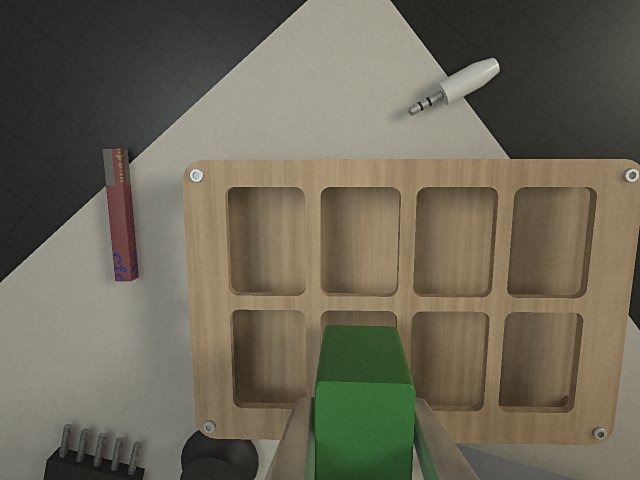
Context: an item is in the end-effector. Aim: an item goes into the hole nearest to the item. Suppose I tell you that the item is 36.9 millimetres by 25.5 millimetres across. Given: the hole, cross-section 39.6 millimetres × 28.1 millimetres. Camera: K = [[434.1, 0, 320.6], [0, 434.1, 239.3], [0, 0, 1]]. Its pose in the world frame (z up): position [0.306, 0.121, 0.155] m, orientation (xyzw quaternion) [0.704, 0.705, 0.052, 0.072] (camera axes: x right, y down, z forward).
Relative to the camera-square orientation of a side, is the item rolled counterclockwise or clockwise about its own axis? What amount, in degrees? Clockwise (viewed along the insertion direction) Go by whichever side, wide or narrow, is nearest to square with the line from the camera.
3 degrees clockwise
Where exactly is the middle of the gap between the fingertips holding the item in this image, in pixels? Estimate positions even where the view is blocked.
(360, 404)
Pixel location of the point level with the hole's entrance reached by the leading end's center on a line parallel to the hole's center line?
(358, 361)
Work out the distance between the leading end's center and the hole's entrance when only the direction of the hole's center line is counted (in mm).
11.0
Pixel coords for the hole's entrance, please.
(358, 361)
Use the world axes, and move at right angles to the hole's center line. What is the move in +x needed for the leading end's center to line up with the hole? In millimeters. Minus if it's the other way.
0.0
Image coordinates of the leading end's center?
(359, 375)
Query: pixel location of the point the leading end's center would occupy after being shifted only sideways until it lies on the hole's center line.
(359, 375)
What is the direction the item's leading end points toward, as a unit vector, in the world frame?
[0.00, 0.04, -1.00]
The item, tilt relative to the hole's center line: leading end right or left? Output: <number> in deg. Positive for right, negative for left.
2
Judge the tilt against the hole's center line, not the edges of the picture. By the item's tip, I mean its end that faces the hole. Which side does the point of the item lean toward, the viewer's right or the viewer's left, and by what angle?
The viewer's right, 2°
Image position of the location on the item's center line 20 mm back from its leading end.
(361, 407)
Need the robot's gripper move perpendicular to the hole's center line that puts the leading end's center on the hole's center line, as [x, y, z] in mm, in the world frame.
[0.0, 0.0, 0.0]
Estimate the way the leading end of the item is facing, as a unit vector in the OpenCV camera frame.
[0.06, -0.18, 0.98]
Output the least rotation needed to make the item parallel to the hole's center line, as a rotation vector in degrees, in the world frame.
[-2, 0, 0]
